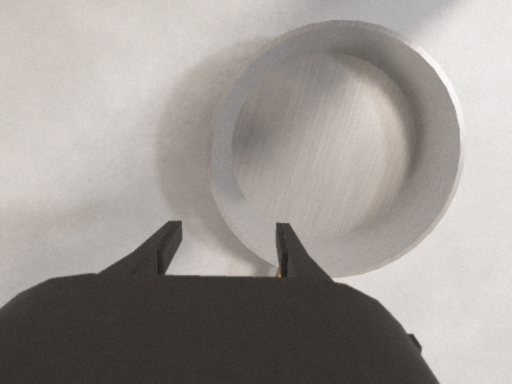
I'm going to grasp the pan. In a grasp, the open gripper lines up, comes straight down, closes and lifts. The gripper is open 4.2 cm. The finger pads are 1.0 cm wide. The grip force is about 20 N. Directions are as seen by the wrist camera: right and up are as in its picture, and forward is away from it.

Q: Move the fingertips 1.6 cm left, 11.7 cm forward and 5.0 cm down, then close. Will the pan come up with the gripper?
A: No.

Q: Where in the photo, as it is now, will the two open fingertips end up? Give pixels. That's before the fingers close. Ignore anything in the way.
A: (191, 280) and (246, 281)

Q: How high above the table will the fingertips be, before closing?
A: 2.6 cm
